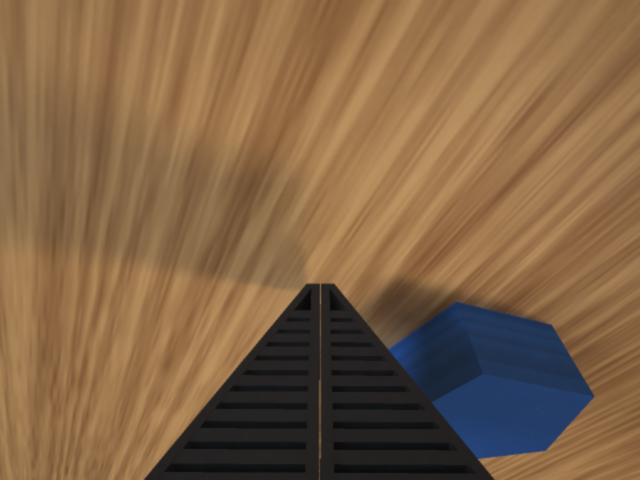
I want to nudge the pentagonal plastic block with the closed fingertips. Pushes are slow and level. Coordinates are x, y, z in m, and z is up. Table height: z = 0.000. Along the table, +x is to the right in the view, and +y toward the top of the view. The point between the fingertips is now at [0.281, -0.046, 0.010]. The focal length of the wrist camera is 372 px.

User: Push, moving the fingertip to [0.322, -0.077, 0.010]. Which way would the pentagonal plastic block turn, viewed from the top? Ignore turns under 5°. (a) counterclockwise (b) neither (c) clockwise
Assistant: b

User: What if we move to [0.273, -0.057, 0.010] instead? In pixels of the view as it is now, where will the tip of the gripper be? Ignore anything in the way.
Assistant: [293, 327]
